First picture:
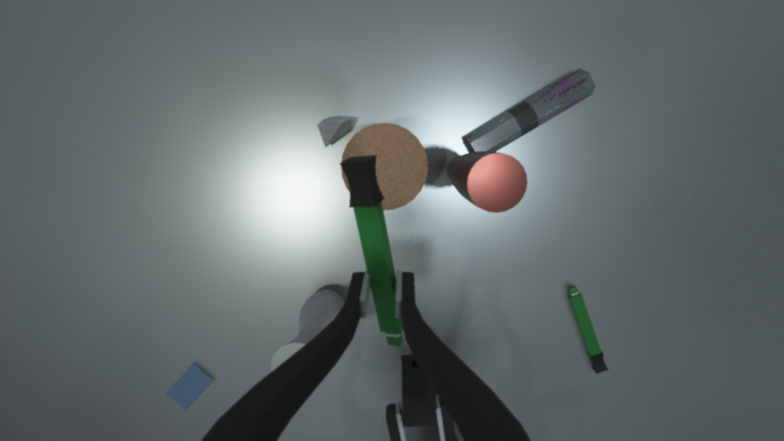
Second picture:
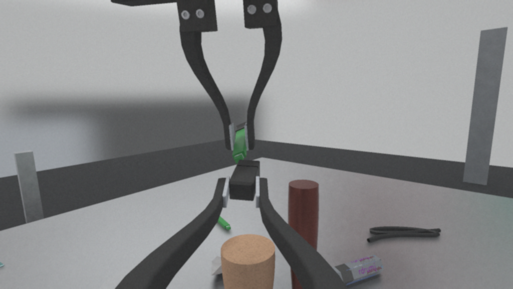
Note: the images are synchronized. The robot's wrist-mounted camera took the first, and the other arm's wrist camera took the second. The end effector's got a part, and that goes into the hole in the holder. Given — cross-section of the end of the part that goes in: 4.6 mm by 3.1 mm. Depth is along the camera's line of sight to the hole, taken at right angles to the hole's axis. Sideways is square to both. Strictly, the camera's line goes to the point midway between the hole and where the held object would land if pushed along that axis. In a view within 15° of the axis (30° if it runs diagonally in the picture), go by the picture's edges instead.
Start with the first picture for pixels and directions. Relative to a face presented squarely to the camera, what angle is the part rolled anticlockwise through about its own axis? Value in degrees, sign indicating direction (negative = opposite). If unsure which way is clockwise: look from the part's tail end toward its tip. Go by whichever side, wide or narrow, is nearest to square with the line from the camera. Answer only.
-29

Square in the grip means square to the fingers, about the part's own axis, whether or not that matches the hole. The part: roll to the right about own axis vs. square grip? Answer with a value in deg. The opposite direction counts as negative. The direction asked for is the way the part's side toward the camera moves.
-20

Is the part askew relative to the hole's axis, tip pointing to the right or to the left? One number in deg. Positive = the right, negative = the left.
9

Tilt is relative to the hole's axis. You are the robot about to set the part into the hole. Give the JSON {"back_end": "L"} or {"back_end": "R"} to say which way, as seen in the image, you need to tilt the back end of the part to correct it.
{"back_end": "R"}

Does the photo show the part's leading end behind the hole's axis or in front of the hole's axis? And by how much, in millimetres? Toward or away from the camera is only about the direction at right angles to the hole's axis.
In front, 0.5 mm

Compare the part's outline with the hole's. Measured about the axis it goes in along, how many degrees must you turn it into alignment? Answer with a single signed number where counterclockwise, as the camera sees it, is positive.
+24 degrees

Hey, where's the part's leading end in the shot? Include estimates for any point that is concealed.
(395, 343)

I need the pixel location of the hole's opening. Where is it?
(418, 363)

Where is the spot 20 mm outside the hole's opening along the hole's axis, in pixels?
(419, 313)

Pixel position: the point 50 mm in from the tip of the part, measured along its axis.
(366, 200)

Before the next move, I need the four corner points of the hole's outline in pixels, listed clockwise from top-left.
(411, 360), (425, 360), (426, 366), (411, 367)

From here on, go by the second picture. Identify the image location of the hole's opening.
(249, 168)

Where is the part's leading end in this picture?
(238, 160)

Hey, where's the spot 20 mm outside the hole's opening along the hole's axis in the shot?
(254, 153)

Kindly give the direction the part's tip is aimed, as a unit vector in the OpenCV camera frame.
[0.02, 0.37, -0.93]

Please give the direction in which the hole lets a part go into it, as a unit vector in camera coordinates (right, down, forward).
[-0.14, 0.37, -0.92]

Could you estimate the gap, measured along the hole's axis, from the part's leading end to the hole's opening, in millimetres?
8.8 mm

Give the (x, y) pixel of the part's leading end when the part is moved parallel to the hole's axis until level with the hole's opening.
(235, 167)

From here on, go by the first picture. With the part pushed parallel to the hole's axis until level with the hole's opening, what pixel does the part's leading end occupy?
(395, 364)

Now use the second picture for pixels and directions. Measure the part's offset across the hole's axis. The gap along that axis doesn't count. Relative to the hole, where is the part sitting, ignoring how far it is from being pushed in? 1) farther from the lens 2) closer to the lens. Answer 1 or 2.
1

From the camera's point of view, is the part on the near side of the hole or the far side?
The far side.
